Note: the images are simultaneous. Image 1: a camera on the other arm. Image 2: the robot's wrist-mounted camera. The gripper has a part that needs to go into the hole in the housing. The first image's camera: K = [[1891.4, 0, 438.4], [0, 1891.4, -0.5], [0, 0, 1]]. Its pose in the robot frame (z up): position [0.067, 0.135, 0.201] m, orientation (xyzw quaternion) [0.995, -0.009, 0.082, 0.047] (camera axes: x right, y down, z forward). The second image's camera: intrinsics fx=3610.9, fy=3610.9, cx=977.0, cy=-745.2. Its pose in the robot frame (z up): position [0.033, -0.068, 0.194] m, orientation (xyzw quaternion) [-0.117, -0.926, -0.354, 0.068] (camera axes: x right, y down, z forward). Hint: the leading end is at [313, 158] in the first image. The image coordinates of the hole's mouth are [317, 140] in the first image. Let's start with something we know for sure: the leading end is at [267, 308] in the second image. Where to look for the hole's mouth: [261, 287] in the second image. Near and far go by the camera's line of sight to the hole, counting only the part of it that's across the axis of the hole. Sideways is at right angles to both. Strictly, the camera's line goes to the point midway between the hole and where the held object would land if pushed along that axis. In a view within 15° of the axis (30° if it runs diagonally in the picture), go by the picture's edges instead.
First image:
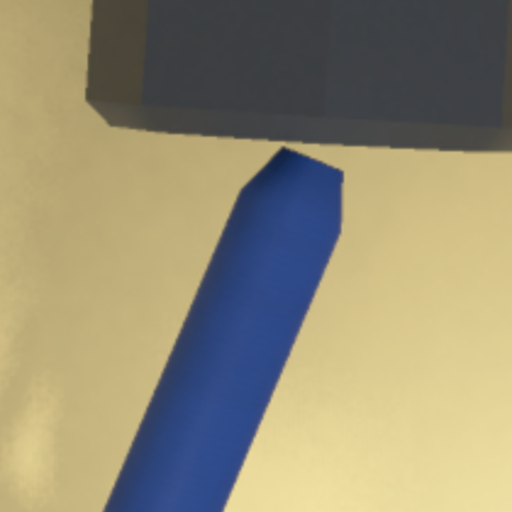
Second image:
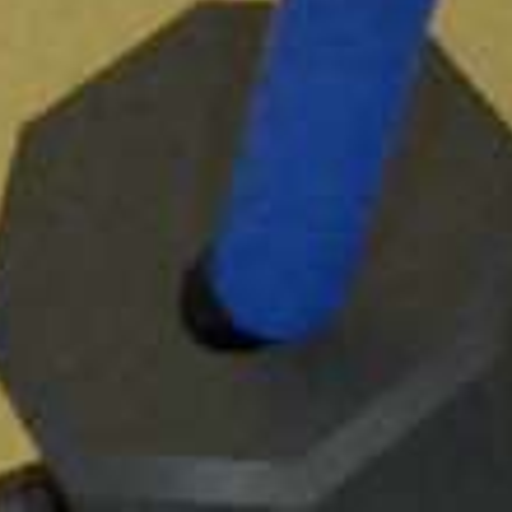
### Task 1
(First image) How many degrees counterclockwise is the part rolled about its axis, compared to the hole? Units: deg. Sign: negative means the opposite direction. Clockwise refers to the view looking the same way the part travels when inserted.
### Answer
-33
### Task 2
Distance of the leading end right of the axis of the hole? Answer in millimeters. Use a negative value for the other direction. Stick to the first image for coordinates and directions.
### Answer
-0.2
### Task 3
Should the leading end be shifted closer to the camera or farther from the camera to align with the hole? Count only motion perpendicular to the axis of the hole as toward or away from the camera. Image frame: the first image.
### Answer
Farther
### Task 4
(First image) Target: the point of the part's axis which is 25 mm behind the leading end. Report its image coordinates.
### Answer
[172, 489]
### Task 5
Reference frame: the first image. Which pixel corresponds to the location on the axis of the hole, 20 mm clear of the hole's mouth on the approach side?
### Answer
[298, 419]
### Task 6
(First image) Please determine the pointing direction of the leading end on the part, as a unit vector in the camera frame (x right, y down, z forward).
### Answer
[0.39, -0.92, 0.08]
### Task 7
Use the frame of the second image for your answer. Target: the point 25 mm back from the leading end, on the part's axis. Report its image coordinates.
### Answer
[334, 75]
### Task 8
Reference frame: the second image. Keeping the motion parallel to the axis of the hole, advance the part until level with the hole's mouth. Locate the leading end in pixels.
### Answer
[272, 317]
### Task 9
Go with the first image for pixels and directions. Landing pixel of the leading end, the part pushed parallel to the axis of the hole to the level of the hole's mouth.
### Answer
[314, 140]
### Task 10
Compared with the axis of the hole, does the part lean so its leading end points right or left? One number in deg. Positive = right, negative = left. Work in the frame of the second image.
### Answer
-19
